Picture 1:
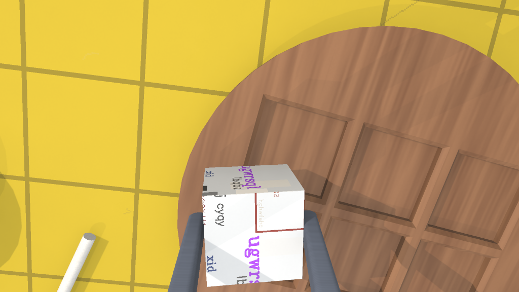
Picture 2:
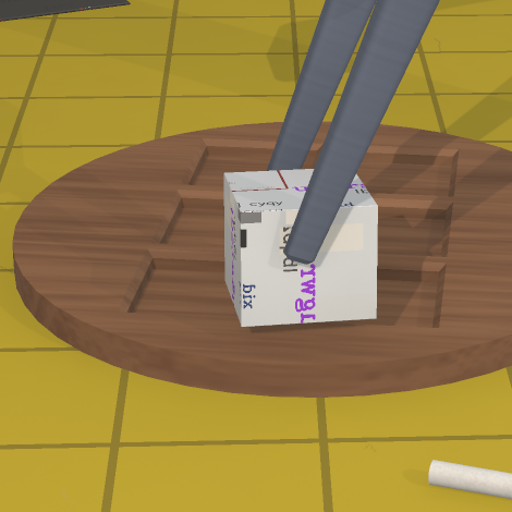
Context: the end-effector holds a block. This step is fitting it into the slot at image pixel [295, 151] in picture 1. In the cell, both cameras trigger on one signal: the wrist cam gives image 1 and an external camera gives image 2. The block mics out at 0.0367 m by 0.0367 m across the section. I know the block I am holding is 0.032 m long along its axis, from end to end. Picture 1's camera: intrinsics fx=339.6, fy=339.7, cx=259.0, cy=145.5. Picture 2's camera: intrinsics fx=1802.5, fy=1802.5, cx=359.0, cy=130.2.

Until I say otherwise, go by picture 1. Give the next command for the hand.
Tilt the block's back end 5° to the left, pivoting on its leading end. Twist it 16° clockwise, as seen from its back end. Shift the block 26 mm to the right and 19 mm toward the viewer. Then guide it straight in.

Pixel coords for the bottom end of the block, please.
(247, 204)

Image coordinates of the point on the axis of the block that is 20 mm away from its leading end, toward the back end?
(251, 224)

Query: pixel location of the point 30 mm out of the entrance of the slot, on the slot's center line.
(306, 171)

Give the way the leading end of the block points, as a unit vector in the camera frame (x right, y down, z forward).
[-0.12, -0.24, 0.96]

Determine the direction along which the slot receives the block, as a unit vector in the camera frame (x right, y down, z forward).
[-0.03, -0.23, 0.97]

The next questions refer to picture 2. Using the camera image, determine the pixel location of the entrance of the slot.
(205, 282)

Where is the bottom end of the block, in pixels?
(298, 299)

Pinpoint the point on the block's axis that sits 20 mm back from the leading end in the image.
(298, 230)

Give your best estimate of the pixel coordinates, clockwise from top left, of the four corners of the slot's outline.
(152, 251), (281, 257), (262, 316), (125, 309)

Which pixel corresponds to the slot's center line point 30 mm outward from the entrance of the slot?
(203, 186)

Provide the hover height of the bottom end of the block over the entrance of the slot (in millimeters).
4

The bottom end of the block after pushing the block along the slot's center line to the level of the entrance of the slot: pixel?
(298, 310)

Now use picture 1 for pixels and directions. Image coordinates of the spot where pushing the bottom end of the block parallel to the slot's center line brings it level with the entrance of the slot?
(247, 201)

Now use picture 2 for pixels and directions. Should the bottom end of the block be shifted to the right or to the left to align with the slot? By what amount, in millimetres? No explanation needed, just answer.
26 mm left

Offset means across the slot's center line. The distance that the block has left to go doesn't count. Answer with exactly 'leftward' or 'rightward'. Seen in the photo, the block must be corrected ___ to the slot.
leftward
